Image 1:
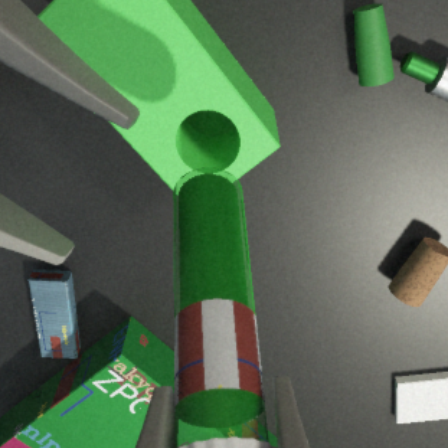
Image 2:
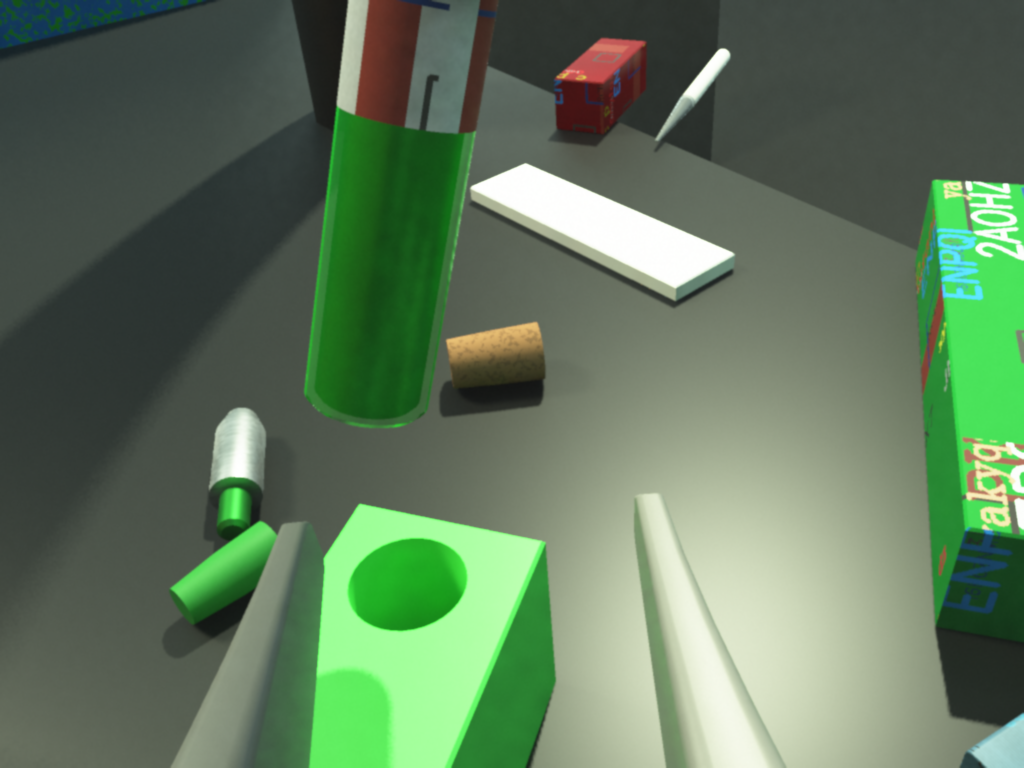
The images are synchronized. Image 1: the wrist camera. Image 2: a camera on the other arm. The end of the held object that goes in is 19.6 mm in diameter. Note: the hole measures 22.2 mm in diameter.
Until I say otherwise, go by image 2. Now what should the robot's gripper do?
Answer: Swing the held object's rear end 18 degrees left and 10 degrees closer to the camera, pivoting on its tip. Move the held object 2 mm closer to the camera. Then push it straight in.
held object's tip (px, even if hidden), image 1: [207, 191]
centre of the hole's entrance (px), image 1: [208, 142]
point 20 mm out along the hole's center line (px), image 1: [205, 164]
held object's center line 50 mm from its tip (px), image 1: [216, 341]
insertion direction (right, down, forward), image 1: [-0.02, -0.56, 0.83]
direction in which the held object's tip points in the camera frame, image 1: [-0.08, -0.81, 0.58]
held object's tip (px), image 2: [366, 402]
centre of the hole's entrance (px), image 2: [407, 582]
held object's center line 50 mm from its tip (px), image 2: [412, 78]
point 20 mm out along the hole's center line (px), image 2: [391, 504]
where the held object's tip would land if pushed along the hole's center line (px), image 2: [403, 576]
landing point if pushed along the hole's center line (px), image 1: [212, 142]
